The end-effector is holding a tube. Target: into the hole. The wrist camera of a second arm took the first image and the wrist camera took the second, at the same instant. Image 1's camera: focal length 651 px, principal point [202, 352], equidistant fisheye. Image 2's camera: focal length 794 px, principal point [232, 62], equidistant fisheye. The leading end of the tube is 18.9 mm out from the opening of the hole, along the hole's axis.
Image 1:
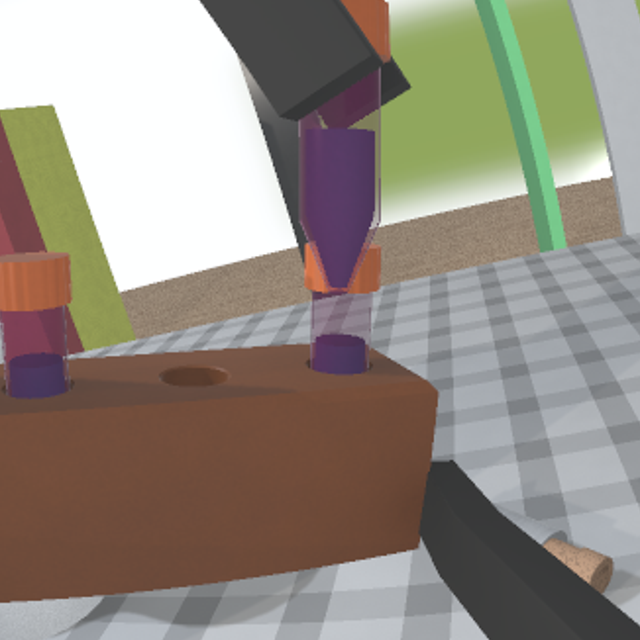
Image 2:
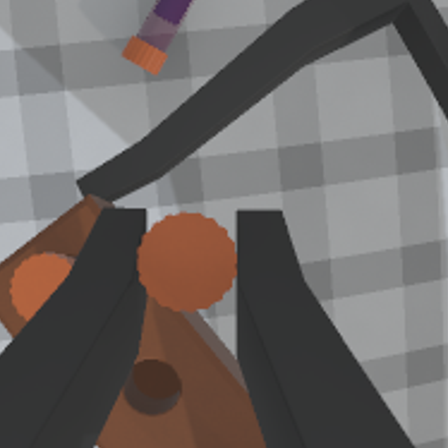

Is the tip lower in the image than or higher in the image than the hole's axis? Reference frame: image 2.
higher

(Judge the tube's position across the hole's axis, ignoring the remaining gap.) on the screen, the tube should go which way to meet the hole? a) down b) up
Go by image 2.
a
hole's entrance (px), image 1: [194, 375]
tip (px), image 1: [338, 292]
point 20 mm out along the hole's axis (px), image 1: [192, 263]
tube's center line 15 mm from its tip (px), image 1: [340, 184]
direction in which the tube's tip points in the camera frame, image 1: [0.01, 0.96, 0.27]
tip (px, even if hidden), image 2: [199, 256]
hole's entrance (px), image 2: [151, 387]
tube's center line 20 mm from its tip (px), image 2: [194, 258]
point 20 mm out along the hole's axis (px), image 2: [140, 406]
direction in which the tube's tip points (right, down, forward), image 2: [0.00, 0.22, 0.97]
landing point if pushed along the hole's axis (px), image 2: [202, 255]
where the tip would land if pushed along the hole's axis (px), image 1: [332, 419]
